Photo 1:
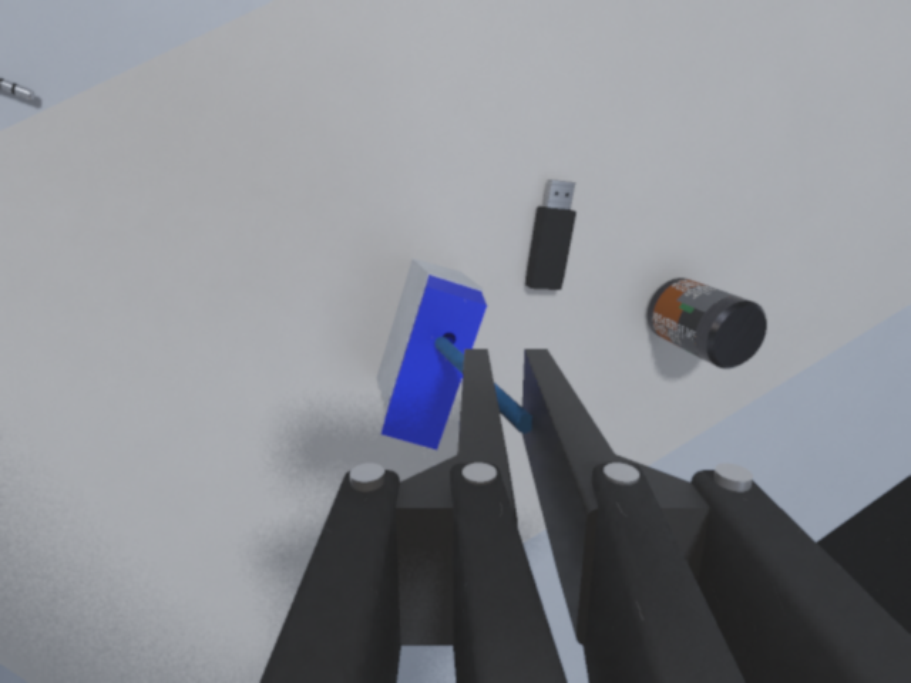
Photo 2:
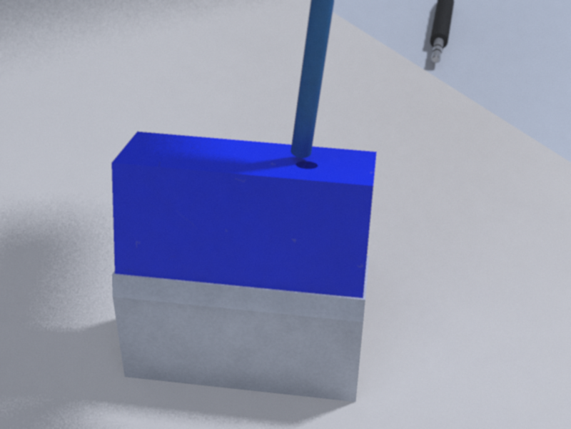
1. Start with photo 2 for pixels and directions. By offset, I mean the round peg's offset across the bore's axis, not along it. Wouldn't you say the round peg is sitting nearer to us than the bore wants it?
No
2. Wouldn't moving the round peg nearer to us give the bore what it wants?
Yes
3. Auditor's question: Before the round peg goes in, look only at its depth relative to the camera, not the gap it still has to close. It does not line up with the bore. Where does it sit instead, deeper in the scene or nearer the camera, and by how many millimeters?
Deeper in the scene, 3 mm
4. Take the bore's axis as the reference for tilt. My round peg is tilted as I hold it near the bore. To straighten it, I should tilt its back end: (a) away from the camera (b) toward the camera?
a
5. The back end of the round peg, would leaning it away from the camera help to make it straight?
Yes
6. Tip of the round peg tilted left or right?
Left
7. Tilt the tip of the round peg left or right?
Right
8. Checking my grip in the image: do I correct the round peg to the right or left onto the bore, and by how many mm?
Right, 1 mm
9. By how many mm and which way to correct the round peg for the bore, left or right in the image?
1 mm right
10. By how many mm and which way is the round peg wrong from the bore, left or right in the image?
1 mm left
